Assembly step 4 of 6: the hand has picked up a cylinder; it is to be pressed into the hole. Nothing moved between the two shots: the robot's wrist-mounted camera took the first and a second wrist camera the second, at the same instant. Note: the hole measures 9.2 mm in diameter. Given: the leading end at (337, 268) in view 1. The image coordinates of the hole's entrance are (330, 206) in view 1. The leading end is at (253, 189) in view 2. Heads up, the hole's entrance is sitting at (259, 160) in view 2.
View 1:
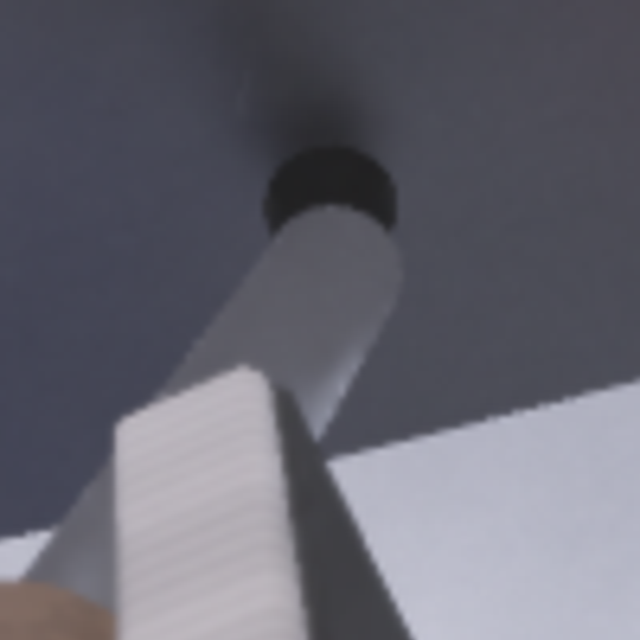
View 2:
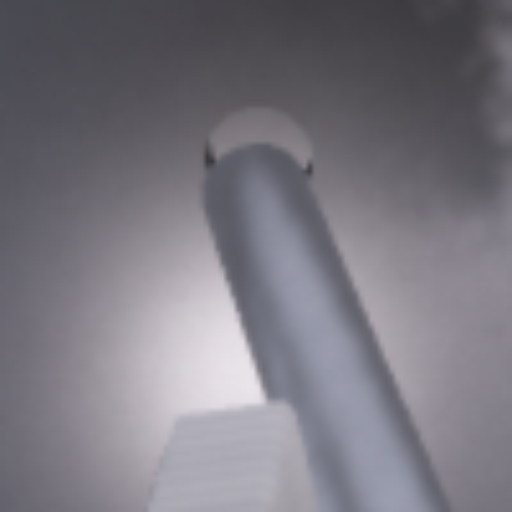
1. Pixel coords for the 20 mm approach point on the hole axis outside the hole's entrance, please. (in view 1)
(346, 351)

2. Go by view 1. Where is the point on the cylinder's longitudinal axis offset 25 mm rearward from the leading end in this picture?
(246, 407)

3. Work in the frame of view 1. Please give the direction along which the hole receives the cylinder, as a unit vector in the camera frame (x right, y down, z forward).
[0.04, -0.42, 0.90]

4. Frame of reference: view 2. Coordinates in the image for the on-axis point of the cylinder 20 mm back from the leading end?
(300, 312)

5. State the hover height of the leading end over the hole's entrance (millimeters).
9 mm

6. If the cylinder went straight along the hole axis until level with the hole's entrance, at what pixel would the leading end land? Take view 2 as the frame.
(259, 160)

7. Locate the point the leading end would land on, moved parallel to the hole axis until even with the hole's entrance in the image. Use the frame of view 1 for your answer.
(330, 205)

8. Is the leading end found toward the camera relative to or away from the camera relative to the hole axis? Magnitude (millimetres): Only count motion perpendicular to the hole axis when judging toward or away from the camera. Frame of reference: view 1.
0 mm

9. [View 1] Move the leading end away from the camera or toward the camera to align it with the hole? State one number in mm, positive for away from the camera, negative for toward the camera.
0

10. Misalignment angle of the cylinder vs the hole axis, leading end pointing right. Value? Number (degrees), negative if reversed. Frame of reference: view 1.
14

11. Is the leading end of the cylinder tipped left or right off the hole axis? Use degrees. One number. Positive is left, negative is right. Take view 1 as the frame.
-14

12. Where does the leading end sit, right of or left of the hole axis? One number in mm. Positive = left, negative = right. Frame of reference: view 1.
0

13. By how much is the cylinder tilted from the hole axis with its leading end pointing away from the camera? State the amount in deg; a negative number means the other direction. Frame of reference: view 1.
10
